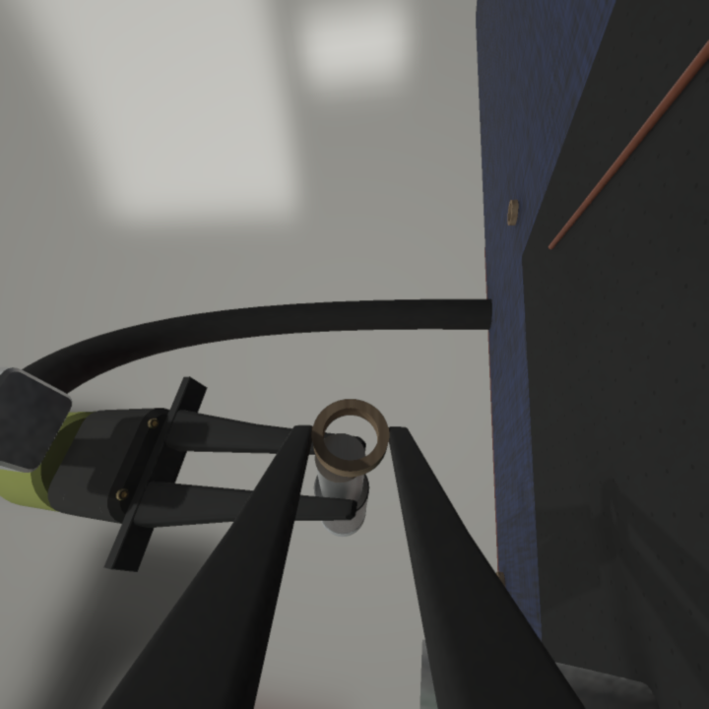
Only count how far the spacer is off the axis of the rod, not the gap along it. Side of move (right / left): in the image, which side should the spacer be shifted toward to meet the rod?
Left
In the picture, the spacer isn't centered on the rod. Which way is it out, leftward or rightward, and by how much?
Rightward, 3.5 mm
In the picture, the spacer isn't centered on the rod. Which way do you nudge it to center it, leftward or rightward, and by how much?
Leftward, 3.5 mm
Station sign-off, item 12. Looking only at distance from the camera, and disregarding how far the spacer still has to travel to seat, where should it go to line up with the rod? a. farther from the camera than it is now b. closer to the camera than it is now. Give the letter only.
b
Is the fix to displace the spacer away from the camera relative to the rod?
No
